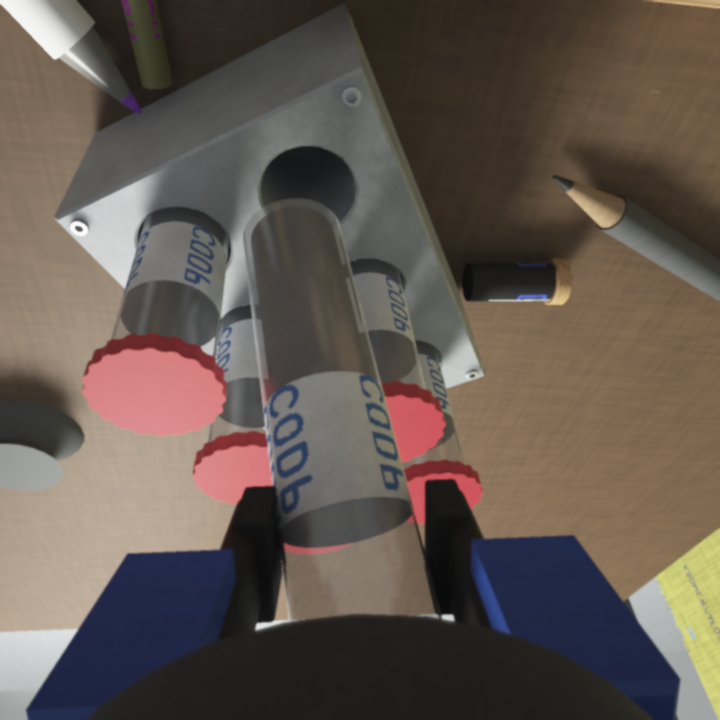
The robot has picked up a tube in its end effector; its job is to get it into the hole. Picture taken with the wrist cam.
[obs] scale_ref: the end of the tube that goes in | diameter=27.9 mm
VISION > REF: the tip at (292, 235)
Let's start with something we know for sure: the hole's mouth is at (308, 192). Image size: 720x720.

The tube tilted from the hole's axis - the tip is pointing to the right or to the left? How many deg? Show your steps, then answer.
Tip at (292, 235)
50 mm back along its center line: (320, 381)
If it were straight, that would be at (294, 363)
The difference has a component of 24.3 px to the right
At about 4.33 px/mm, that's 24.3 / 4.33 = 5.6 mm
Its back end leans asin(5.6 / 50) = 6° that way, so its tip points to the left
Answer: left, 6 degrees
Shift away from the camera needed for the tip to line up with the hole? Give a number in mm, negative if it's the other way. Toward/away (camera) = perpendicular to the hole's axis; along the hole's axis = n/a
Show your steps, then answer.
Tip at (292, 235), hole at (308, 192)
Gap along the axis ≈ 21.9 mm
Pushed straight in, it lands at (291, 194)
Its miss has a component of 1.1 px further from the camera
Scale that way ≈ 2.87 px/mm
Offset = 1.1 / 2.87 = 0.4 mm
Answer: -0.4
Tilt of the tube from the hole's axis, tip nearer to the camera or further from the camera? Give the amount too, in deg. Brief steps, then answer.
Tip at (292, 235)
50 mm back along its center line: (320, 381)
If it were straight, that would be at (294, 363)
The difference has a component of 21.7 px further from the camera
At about 2.87 px/mm, that's 21.7 / 2.87 = 7.6 mm
Its back end leans asin(7.6 / 50) = 9° that way, so its tip points nearer to the camera
Answer: nearer, 9 degrees
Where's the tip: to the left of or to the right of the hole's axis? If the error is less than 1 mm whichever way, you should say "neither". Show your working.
Tip at (292, 235), hole at (308, 192)
Gap along the axis ≈ 21.9 mm
Pushed straight in, it lands at (291, 194)
Its miss has a component of 17.4 px to the left
Scale that way ≈ 3.21 px/mm
Offset = 17.4 / 3.21 = 5.4 mm
Answer: left
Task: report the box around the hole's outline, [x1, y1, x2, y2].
[260, 147, 356, 233]
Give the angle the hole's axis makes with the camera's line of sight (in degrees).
31 degrees
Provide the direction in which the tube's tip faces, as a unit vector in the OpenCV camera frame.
[-0.20, -0.82, 0.54]
